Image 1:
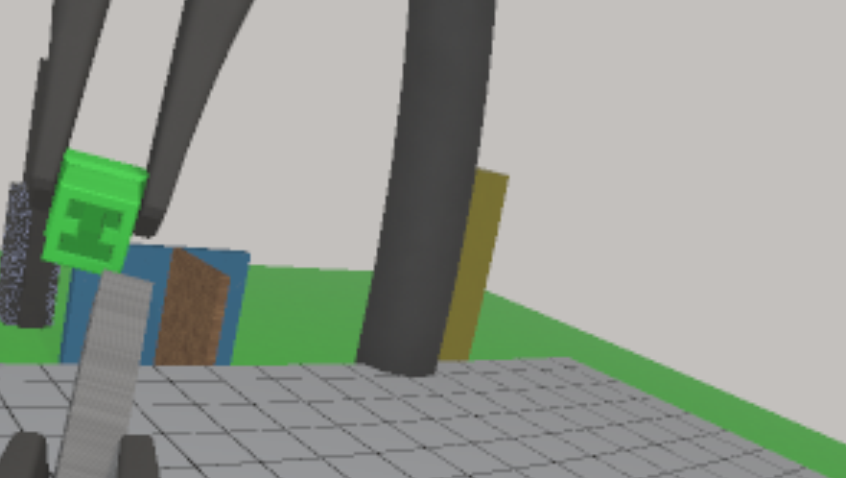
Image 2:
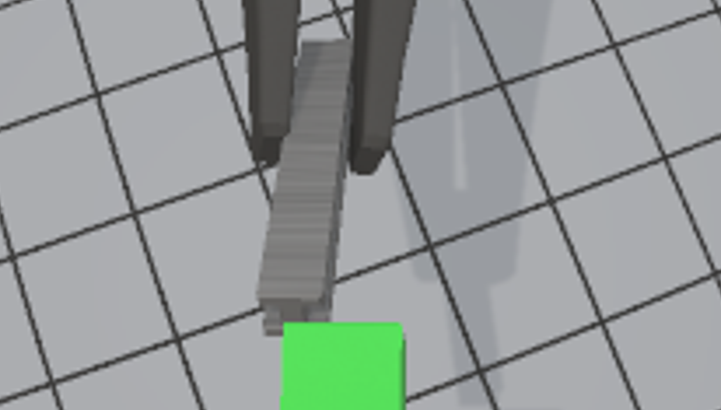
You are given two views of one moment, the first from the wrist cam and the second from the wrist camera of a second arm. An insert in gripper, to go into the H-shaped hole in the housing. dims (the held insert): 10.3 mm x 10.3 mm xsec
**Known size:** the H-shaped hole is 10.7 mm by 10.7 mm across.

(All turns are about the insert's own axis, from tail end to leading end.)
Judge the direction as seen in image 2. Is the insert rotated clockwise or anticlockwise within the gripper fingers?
anticlockwise
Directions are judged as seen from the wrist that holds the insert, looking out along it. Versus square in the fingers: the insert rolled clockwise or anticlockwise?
clockwise
